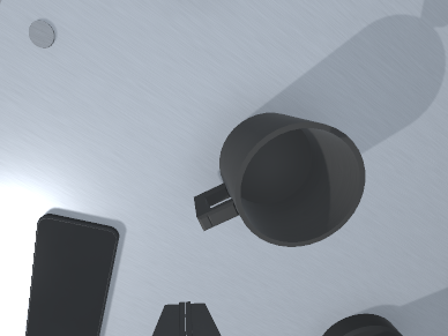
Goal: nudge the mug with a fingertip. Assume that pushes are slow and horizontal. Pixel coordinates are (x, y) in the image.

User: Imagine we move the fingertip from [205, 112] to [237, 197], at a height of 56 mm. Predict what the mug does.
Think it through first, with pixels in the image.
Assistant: In the image, it goes mostly down.
The center of mass is at [271, 174]. Projected to the push's height, it's at [281, 183].
The push's line passes left of the center of mass.
Pushing down, left of the center of mass, turns it counterclockwise.
Answer: It slides, and turns counterclockwise by about 30° (seen from above).
